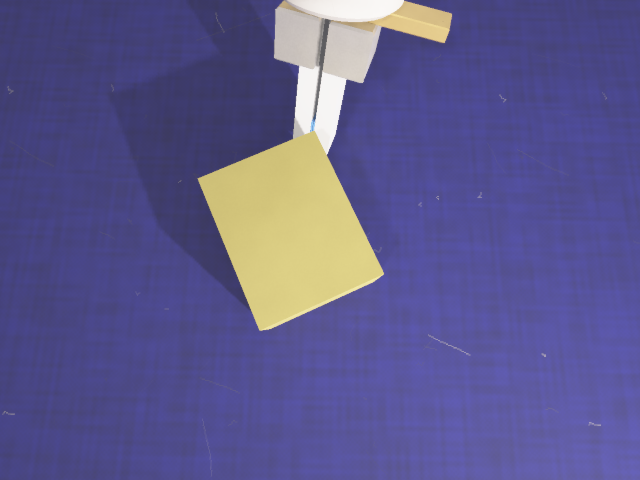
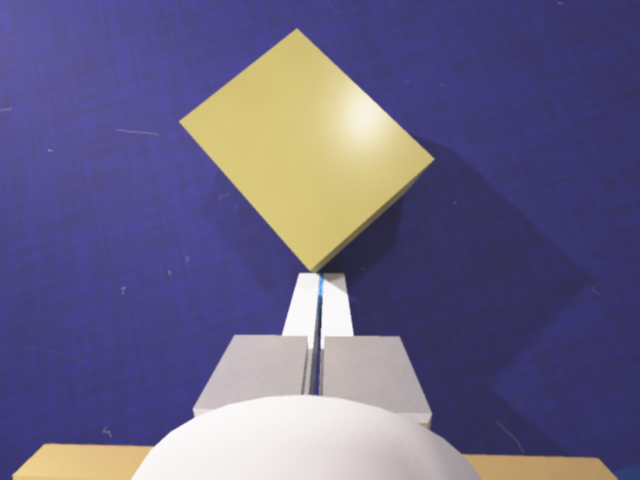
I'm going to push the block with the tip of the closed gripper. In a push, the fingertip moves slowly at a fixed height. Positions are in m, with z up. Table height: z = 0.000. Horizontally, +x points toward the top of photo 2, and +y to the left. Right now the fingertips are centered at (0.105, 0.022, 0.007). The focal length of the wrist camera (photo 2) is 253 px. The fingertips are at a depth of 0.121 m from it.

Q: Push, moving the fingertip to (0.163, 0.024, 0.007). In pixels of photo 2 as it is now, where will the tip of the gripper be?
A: (317, 176)

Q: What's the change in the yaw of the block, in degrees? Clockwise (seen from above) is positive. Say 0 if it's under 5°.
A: 0
